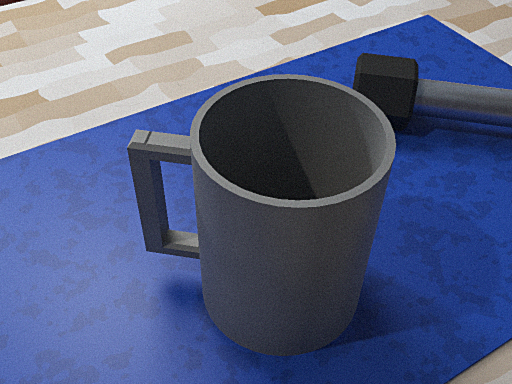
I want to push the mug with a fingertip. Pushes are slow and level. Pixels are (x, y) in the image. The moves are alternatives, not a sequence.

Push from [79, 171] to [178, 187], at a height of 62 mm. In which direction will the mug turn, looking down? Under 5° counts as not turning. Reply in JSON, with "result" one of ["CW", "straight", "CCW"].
{"result": "straight"}

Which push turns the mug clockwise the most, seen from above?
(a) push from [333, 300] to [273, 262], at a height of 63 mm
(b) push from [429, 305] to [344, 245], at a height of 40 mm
(a)

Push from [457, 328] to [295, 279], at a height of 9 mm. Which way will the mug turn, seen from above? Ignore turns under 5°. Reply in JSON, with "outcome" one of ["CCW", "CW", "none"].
{"outcome": "none"}

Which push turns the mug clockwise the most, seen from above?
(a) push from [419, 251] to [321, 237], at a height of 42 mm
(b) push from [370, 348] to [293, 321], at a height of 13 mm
(b)

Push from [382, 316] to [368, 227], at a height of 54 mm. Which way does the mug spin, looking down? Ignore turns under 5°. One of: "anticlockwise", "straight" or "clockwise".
anticlockwise

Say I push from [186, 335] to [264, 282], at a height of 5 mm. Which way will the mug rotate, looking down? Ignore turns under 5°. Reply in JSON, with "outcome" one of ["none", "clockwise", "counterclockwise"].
{"outcome": "none"}

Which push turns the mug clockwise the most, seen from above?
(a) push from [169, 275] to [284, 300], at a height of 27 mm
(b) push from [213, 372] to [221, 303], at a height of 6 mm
(b)
